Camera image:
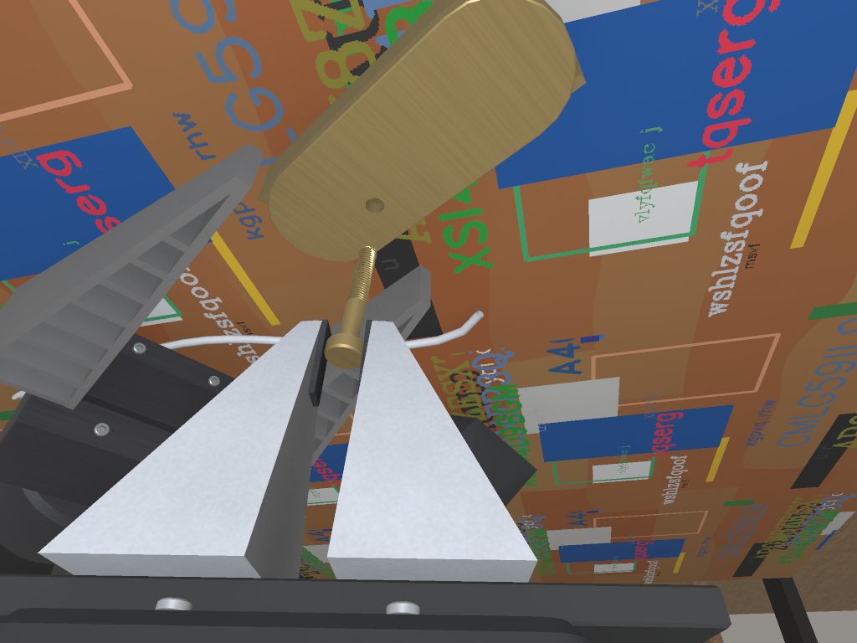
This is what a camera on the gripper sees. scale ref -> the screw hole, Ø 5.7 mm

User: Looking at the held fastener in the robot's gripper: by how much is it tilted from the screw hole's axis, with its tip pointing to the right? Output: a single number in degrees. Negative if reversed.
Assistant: +3.7
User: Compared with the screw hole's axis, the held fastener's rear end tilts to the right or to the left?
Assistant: Left
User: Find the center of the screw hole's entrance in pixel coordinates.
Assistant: (374, 205)
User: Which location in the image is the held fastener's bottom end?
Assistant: (368, 252)
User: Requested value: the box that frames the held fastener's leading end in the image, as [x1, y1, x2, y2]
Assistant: [359, 245, 376, 258]
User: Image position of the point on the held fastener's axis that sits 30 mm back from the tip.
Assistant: (349, 334)
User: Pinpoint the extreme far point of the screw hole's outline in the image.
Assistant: (373, 213)
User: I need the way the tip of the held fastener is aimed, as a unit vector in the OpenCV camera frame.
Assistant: [0.08, -0.75, 0.66]
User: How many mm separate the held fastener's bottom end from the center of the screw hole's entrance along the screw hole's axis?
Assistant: 20.9 mm
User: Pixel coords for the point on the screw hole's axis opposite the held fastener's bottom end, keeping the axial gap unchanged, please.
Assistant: (368, 252)
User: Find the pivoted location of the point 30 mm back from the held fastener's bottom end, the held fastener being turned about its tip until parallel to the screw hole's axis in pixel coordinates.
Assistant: (357, 335)
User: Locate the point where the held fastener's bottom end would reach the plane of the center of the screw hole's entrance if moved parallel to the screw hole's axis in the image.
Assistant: (374, 205)
